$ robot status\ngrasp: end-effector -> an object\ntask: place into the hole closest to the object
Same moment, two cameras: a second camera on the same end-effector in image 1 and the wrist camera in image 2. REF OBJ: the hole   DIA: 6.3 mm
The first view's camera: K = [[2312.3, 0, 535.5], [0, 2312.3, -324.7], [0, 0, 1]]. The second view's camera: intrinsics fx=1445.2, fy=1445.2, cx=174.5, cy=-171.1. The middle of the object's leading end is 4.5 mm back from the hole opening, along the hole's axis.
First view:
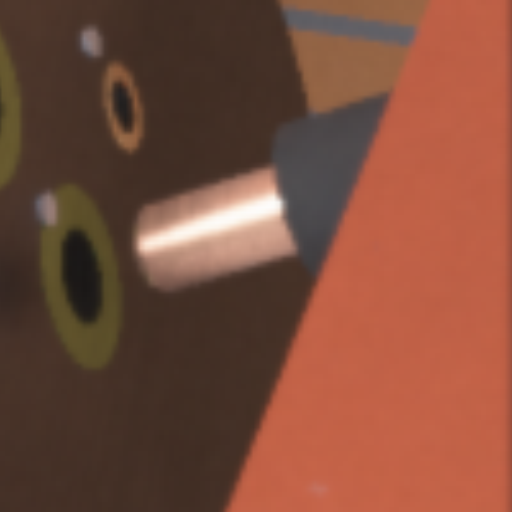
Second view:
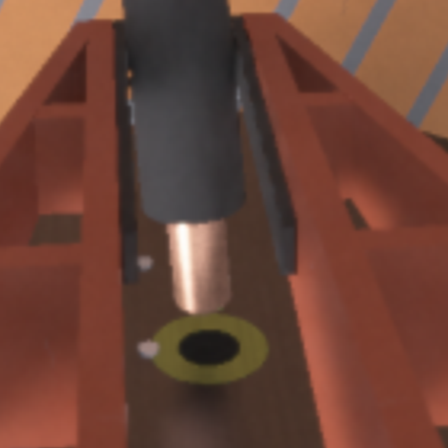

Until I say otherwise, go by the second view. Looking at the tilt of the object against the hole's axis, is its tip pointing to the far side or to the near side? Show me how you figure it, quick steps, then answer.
Tip at (204, 304)
30 mm back along its center line: (176, 13)
If it were straight, that would be at (197, 17)
The difference has a component of 4.9 px to the far side
At about 3.92 px/mm, that's 4.9 / 3.92 = 1.3 mm
Its back end leans asin(1.3 / 30) = 2° that way, so its tip points to the near side
=> Near side

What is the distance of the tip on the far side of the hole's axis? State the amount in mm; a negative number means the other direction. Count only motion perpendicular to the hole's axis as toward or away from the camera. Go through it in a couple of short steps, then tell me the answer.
The second view: tip at (204, 304), hole at (209, 347)
The first view: tip at (146, 252), hole at (81, 276)
Let g be the gap along the axis, d the offset away from the second view's camera, and s the offset to the right in the second view
s ≈ -0.4 mm
In the second view it looks 4.0 mm out along the axis: 0.83 g + 0.55 d = 4.0
In the first view it looks -0.5 mm across the axis (down is positive): -0.62 d + 0.78 s = -0.5
Solving: g = 4.6 mm, d = 0.3 mm
=> 0.3

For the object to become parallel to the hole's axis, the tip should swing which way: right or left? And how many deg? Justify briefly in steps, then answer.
Tip at (204, 304)
30 mm back along its center line: (176, 13)
If it were straight, that would be at (197, 17)
The difference has a component of 21.0 px left
At about 10.72 px/mm, that's 21.0 / 10.72 = 2.0 mm
Its back end leans asin(2.0 / 30) = 4° that way, so its tip points right
=> Left, 4 degrees

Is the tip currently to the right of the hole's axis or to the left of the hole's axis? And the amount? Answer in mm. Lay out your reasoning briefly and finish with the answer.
Tip at (204, 304), hole at (209, 347)
Gap along the axis ≈ 4.5 mm
Pushed straight in, it lands at (204, 345)
Its miss has a component of 4.1 px left
Scale that way ≈ 10.15 px/mm
Offset = 4.1 / 10.15 = 0.4 mm
=> Left, 0.4 mm

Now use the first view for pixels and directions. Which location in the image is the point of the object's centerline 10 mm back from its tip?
(291, 206)

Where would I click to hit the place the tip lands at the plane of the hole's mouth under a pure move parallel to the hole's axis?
(80, 267)
